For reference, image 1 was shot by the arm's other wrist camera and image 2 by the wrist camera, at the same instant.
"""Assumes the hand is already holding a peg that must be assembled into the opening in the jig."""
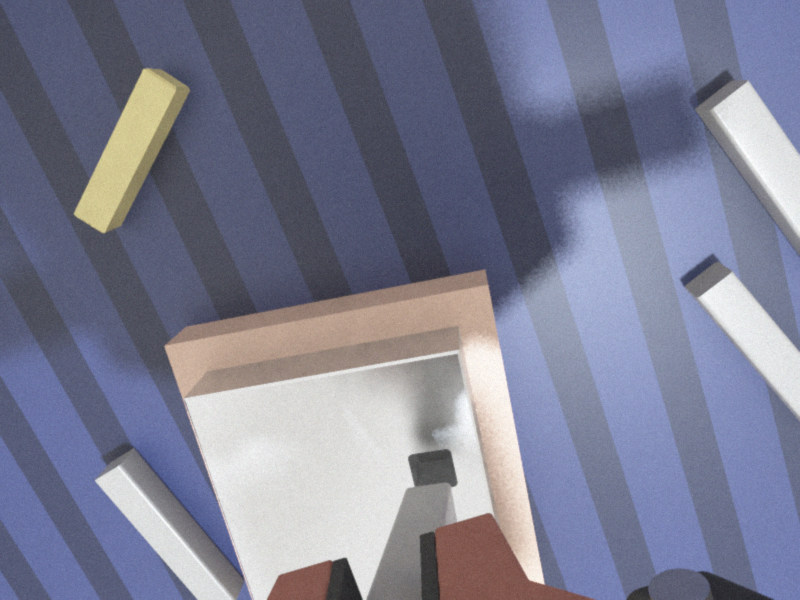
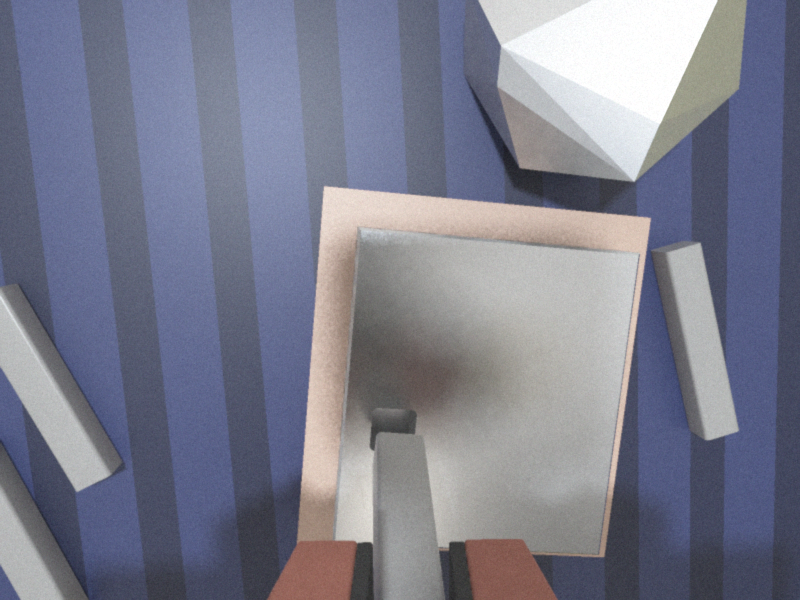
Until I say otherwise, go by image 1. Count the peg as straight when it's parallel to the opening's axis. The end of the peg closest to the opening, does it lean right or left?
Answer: It leans right.

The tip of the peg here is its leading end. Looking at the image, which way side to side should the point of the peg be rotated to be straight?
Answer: Left

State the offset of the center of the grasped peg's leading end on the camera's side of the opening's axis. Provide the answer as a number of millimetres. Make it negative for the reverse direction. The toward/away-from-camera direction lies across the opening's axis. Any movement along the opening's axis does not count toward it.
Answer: 0.0

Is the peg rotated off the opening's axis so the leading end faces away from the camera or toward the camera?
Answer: away
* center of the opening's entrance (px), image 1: [432, 470]
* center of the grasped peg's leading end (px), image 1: [431, 508]
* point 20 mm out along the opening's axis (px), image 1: [429, 538]
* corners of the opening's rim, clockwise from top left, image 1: [406, 455], [450, 448], [458, 486], [416, 492]
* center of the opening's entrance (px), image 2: [393, 430]
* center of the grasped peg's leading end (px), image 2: [398, 453]
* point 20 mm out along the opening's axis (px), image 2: [402, 471]
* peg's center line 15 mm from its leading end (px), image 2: [402, 514]
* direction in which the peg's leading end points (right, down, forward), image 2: [-0.05, -0.40, 0.91]
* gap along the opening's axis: 11.8 mm
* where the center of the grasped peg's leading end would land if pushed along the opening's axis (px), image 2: [393, 430]
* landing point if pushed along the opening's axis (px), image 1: [432, 470]

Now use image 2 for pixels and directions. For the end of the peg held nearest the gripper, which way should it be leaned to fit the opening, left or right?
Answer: right

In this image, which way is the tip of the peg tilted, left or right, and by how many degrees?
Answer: Right, 5.1 degrees

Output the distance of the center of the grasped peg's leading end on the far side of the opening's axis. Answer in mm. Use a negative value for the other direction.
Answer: 0.0
